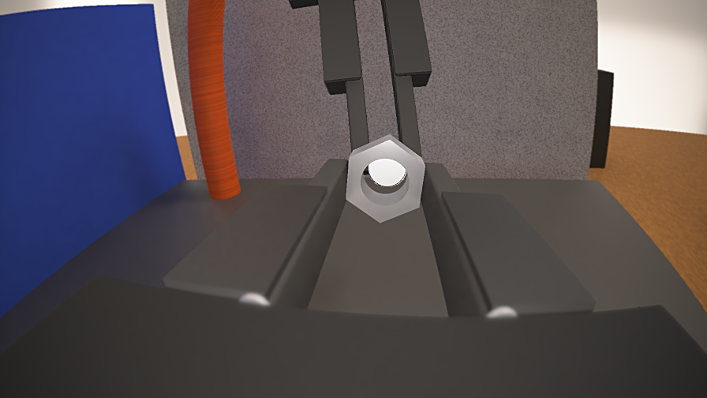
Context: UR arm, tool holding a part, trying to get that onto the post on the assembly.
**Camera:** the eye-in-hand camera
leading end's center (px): (385, 172)
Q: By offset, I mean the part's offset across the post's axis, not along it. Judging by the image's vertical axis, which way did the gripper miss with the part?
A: Down
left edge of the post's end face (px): (368, 167)
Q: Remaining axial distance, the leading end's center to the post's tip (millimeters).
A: Hard to tell from nearly end-on: probably 0 to 18 mm. A side view would help.
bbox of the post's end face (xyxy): [368, 149, 405, 186]
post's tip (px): (387, 167)
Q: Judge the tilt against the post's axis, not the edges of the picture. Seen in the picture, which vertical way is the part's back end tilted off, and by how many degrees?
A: Down, 7°
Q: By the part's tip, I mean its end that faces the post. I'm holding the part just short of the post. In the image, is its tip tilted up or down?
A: Up
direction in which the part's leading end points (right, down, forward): [0.10, -0.31, 0.94]
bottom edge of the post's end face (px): (386, 186)
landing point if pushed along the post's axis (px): (385, 171)
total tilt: 7 deg
